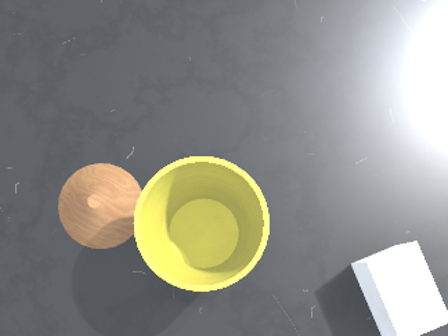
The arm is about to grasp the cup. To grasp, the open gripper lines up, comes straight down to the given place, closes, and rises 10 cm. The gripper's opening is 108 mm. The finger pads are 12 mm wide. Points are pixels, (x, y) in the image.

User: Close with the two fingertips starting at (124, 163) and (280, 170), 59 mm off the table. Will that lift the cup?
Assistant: No
